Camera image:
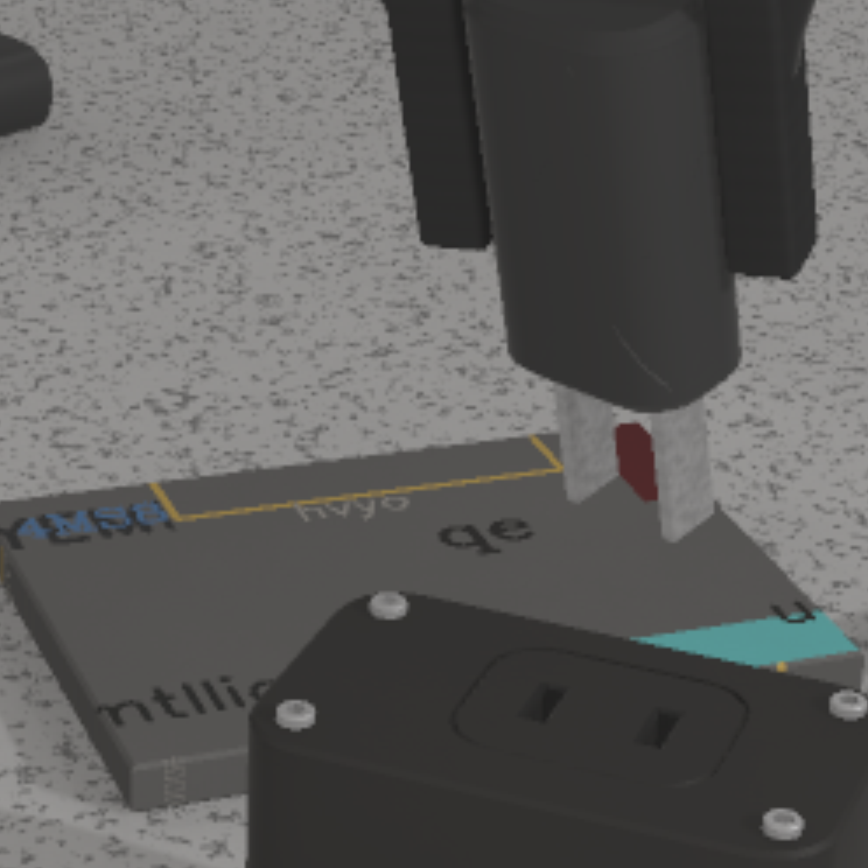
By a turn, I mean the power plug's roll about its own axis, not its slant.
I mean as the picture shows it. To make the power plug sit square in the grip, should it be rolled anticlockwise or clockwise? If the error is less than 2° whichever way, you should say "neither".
Anticlockwise
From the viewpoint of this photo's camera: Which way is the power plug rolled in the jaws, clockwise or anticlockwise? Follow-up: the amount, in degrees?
22° clockwise
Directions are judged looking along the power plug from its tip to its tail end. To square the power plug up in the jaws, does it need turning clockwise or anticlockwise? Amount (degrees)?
22° clockwise
